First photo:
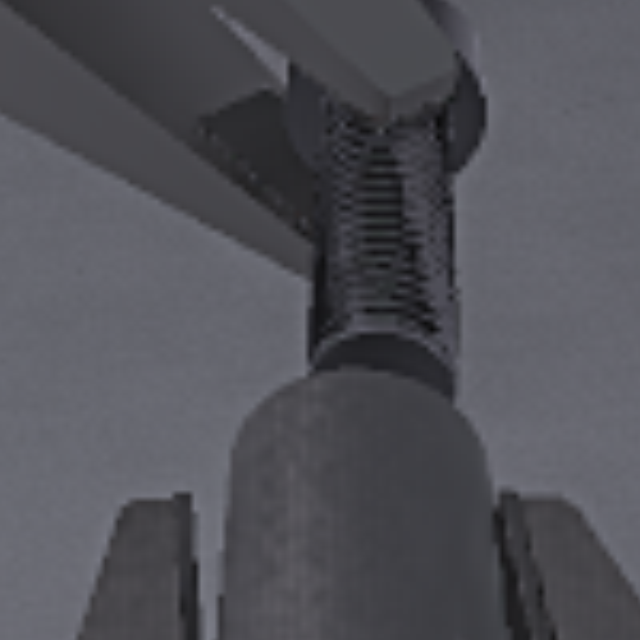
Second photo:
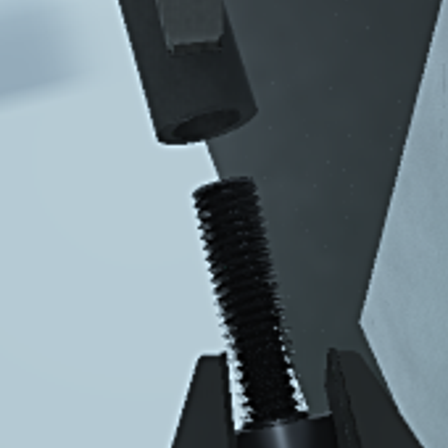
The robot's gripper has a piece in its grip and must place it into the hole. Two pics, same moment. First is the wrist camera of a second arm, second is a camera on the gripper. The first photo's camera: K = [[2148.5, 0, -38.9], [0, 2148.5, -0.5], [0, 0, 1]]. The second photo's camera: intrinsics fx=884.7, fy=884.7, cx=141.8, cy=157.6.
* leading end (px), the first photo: [381, 388]
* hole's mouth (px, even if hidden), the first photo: [358, 477]
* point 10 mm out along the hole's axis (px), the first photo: [356, 382]
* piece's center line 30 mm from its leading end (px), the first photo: [384, 141]
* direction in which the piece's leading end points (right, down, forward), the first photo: [-0.18, 0.47, -0.86]
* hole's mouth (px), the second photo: [207, 124]
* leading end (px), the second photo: [223, 186]
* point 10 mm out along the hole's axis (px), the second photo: [226, 187]
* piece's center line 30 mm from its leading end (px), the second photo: [269, 394]
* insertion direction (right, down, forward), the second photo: [-0.25, -0.93, 0.28]
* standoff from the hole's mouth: 9.4 mm
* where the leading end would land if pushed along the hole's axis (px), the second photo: [206, 128]
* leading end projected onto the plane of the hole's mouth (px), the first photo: [384, 477]

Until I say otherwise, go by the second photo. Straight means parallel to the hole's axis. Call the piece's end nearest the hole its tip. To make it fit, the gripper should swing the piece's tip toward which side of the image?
Left

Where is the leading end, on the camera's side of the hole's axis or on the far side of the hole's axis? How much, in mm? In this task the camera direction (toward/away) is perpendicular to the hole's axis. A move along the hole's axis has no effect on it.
far side, 1.5 mm

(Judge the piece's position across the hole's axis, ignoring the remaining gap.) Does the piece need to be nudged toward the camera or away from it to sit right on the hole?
Toward it

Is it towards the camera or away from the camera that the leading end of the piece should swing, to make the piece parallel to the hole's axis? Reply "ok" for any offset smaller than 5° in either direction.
ok

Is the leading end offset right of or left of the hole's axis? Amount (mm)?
left, 0.3 mm

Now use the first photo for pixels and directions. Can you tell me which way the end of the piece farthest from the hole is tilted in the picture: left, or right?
Right

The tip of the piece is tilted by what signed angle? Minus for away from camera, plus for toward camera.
-3.7°

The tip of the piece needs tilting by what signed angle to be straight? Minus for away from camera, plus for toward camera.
+3.7°
